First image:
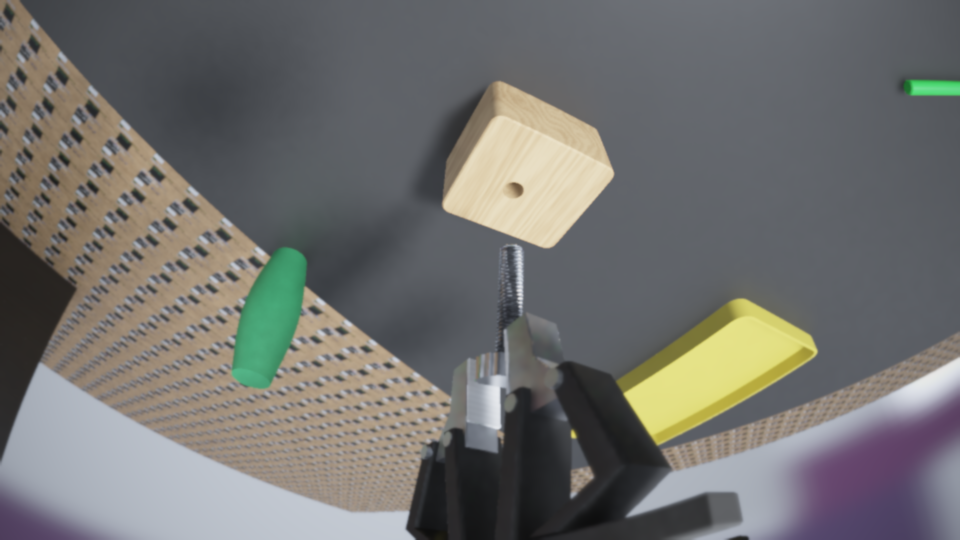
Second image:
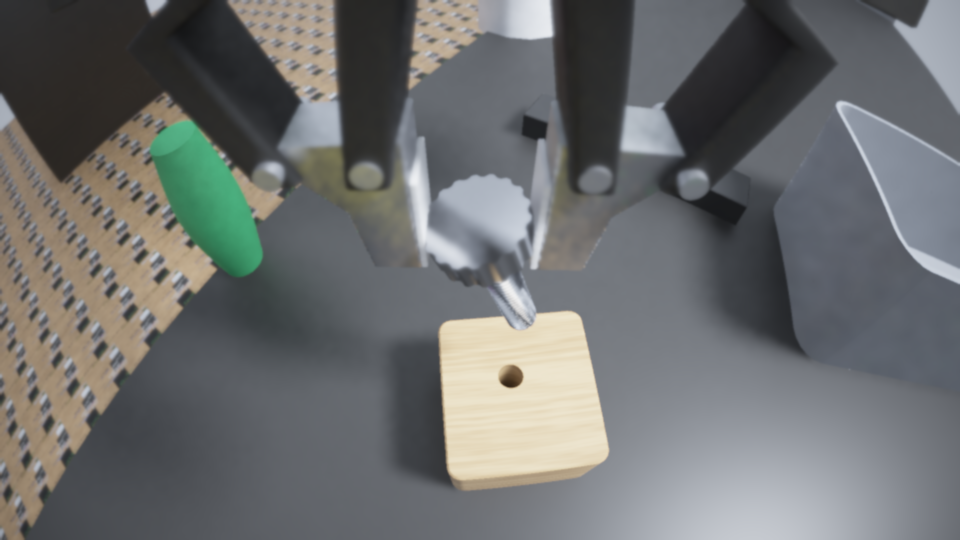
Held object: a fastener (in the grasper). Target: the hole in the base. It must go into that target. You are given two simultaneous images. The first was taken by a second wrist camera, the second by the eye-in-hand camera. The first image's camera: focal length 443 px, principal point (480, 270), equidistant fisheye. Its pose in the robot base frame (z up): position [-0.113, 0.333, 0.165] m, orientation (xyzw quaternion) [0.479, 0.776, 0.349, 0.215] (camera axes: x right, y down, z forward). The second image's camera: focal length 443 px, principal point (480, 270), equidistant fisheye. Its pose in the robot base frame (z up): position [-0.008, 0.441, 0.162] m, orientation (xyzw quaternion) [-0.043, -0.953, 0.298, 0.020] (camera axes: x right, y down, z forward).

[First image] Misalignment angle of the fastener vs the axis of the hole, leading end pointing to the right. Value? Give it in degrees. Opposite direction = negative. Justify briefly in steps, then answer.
Leading end at (511, 249)
20 mm back along its center line: (510, 306)
If it were straight, that would be at (515, 297)
The difference has a component of 5.8 px to the left
At about 3.28 px/mm, that's 5.8 / 3.28 = 1.8 mm
Its back end leans asin(1.8 / 20) = 5° that way, so its leading end points to the right
Answer: 5
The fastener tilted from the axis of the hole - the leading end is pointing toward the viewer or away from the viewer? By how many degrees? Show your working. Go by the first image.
Leading end at (511, 249)
20 mm back along its center line: (510, 306)
If it were straight, that would be at (515, 297)
The difference has a component of 10.9 px away from the viewer
At about 1.99 px/mm, that's 10.9 / 1.99 = 5.5 mm
Its back end leans asin(5.5 / 20) = 16° that way, so its leading end points toward the viewer
Answer: toward, 16°
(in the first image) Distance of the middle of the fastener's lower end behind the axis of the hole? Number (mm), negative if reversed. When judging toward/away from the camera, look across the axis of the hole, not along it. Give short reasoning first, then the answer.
The first image: leading end at (511, 249), hole at (513, 190)
The second image: leading end at (521, 316), hole at (510, 376)
Let g be the gap along the axis, d the offset away from the first image's camera, and s the offset to the right in the first image
s ≈ -2.2 mm
In the first image it looks 19.2 mm out along the axis: 0.62 g + 0.78 d + 0.01 s = 19.2
In the second image it looks 15.2 mm out along the axis: 0.37 g - 0.72 d - 0.59 s = 15.2
Solving: g = 33.6 mm, d = -2.1 mm
Answer: -2.1
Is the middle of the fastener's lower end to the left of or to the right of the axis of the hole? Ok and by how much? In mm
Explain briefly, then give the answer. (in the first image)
Leading end at (511, 249), hole at (513, 190)
Gap along the axis ≈ 33.7 mm
Pushed straight in, it lands at (507, 186)
Its miss has a component of 5.8 px to the left
Scale that way ≈ 2.6 px/mm
Offset = 5.8 / 2.6 = 2.2 mm
Answer: left, 2.2 mm
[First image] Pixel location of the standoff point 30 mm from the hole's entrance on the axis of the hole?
(518, 245)
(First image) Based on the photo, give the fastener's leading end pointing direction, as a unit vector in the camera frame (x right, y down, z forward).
[0.06, -0.90, 0.42]
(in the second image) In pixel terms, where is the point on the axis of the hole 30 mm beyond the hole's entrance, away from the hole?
(519, 334)
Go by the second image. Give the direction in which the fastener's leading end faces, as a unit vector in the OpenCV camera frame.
[0.26, 0.46, 0.85]
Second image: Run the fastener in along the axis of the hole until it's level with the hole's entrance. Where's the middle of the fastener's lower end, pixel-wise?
(511, 367)
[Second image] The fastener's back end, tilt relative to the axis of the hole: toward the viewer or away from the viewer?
toward
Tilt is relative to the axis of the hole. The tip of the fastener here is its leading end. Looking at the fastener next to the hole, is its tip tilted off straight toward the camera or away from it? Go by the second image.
Its tip is tilted off away from the camera.
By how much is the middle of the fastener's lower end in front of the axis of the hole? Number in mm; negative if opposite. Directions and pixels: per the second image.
-3.1
